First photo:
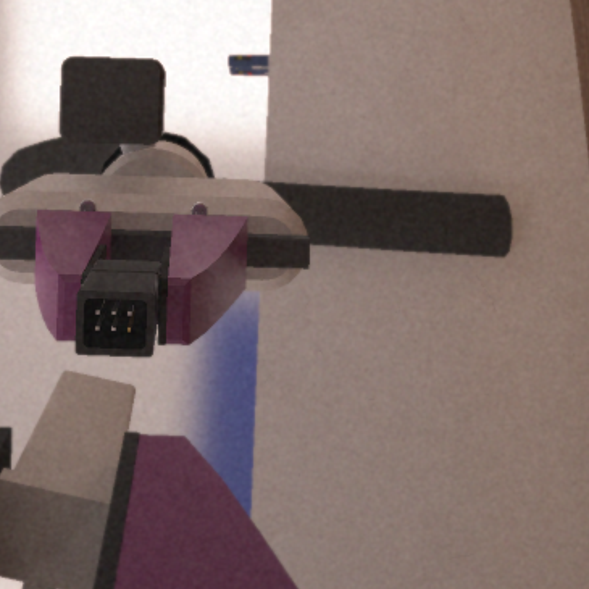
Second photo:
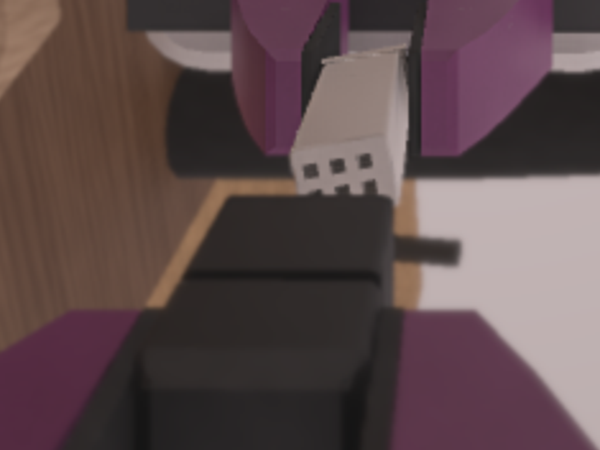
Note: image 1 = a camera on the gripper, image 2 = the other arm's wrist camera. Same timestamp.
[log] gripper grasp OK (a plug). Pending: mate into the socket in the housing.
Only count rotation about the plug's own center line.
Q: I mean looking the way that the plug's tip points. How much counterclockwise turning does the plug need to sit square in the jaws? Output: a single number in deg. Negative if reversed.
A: 11
